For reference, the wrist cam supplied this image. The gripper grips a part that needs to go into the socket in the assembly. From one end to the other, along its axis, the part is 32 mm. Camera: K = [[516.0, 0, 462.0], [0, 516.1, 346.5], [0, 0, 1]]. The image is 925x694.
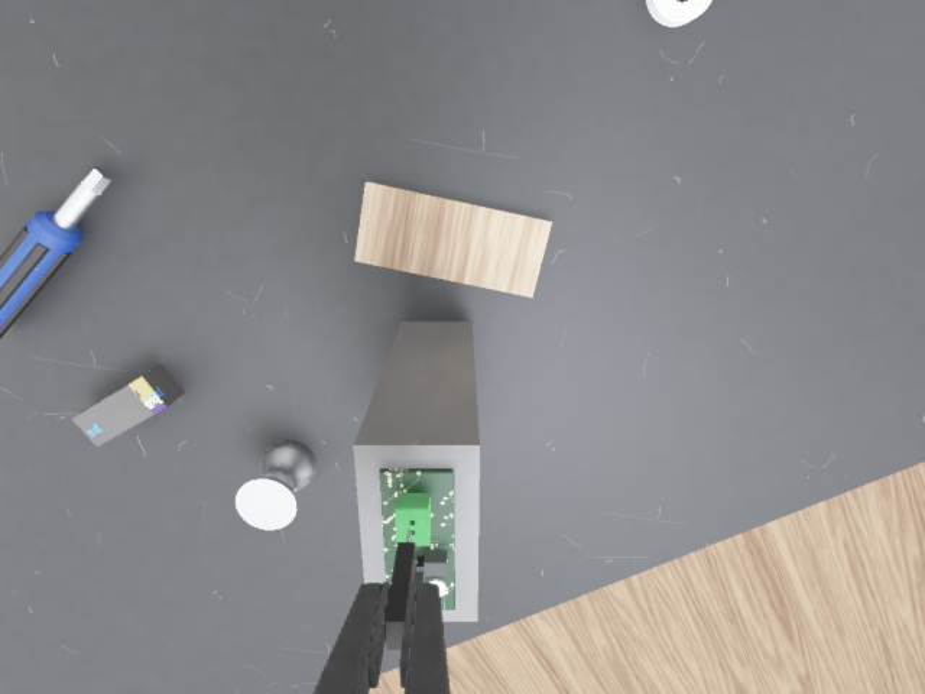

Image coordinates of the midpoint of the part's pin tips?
(409, 535)
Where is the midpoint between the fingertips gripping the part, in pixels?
(400, 591)
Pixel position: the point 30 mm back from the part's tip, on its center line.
(396, 627)
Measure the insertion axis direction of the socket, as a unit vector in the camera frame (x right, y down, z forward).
[0.00, -0.33, 0.94]
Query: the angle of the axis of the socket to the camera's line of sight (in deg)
39°
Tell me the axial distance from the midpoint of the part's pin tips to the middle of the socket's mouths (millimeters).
6.6 mm
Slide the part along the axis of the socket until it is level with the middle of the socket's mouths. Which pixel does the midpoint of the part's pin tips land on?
(411, 520)
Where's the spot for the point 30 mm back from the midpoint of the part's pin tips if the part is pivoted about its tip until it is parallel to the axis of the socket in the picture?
(396, 627)
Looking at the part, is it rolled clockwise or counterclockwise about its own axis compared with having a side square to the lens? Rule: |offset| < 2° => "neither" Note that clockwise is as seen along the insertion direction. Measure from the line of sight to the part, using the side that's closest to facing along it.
counterclockwise
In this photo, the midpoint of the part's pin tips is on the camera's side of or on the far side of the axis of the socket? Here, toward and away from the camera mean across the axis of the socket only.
camera's side
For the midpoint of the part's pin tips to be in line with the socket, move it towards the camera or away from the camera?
away
